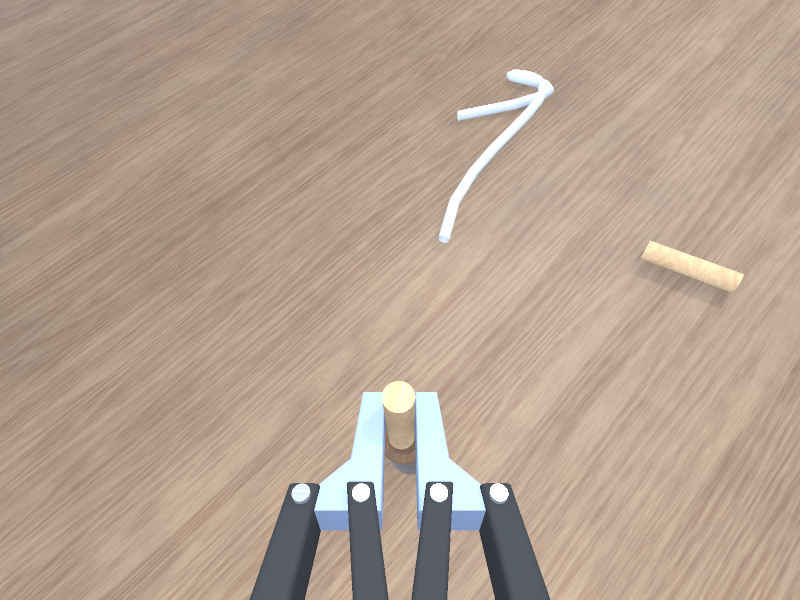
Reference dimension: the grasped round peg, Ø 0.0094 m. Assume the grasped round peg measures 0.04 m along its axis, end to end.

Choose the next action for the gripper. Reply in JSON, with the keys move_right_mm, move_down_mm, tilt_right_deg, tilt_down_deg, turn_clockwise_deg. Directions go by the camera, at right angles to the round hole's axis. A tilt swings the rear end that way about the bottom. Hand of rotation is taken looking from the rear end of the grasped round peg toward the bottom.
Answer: {"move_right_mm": 0.0, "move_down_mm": -0.9, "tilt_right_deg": -6, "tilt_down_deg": 2, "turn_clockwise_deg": 0}
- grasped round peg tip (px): (401, 435)
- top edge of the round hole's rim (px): (403, 423)
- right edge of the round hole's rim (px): (417, 437)
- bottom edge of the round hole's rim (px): (403, 451)
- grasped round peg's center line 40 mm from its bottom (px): (398, 397)
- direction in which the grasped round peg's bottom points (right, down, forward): [0.02, 0.54, 0.84]
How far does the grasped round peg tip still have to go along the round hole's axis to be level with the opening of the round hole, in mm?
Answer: Can't tell exactly when looking along the axis: probably 0 to 14 mm. A look from the side would help.
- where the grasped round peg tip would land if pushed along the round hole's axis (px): (403, 439)
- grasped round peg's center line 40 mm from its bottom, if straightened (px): (382, 401)
